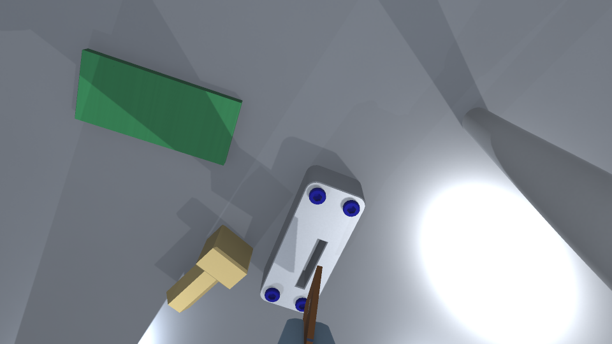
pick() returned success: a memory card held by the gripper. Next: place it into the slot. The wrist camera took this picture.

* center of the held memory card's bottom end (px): (313, 286)
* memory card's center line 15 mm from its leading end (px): (308, 318)
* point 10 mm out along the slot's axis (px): (310, 280)
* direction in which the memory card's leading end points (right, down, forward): [0.12, -0.55, 0.83]
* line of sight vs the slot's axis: 36°
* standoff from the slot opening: 13.1 mm
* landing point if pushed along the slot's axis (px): (313, 265)
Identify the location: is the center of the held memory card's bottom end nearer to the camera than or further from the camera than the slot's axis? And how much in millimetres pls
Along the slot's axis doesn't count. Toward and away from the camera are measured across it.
0.4 mm further
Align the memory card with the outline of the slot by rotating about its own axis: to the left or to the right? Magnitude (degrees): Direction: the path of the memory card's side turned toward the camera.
10° right
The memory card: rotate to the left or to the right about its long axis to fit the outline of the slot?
right
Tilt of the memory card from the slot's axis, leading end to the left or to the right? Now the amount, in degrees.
6° right
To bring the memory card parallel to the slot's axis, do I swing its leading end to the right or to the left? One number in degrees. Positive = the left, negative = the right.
+6
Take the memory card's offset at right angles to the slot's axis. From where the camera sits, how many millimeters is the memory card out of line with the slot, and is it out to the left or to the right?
1.2 mm, to the right
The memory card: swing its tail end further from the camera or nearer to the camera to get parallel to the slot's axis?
nearer
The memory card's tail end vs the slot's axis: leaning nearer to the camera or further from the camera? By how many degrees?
10° further
